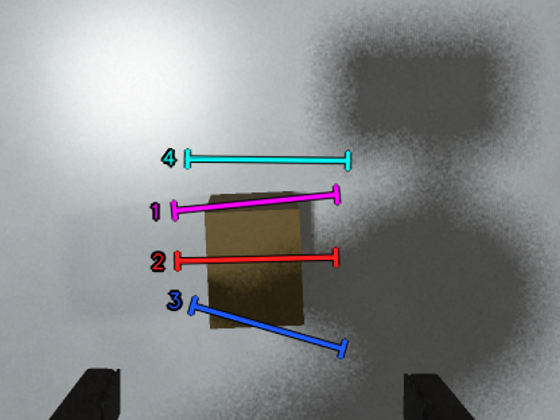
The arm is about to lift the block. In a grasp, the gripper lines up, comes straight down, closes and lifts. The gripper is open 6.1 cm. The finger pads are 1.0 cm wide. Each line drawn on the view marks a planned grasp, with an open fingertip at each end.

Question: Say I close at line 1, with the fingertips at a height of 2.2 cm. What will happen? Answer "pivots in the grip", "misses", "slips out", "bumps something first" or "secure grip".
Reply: secure grip
